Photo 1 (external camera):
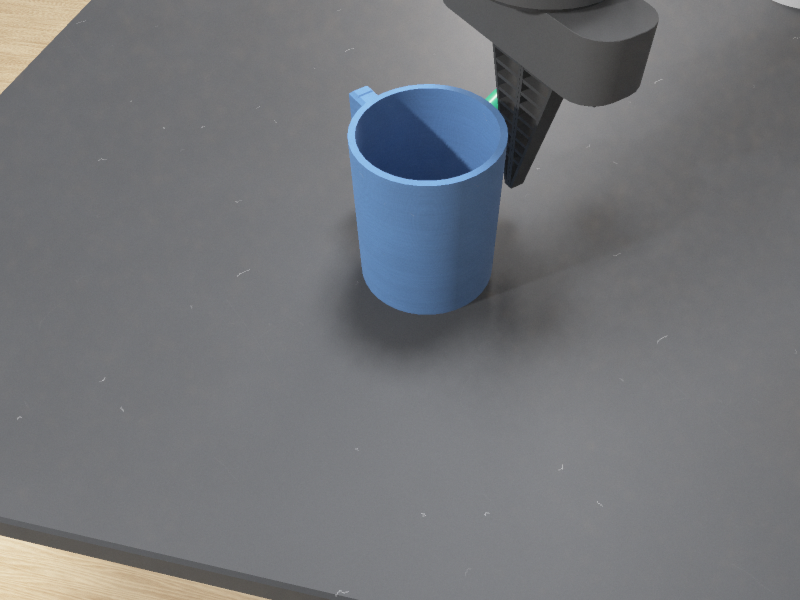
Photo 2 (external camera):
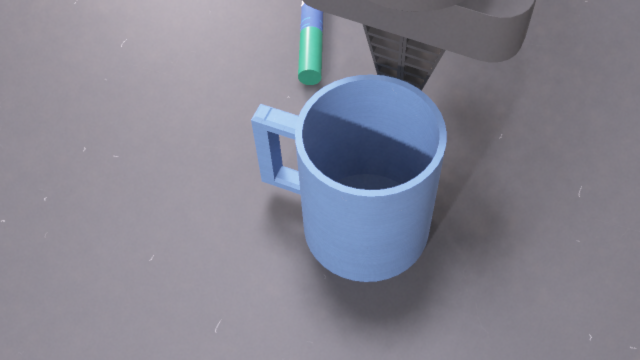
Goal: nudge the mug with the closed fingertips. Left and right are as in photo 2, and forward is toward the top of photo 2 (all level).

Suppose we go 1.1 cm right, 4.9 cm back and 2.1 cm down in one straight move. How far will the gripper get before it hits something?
About 2.9 cm
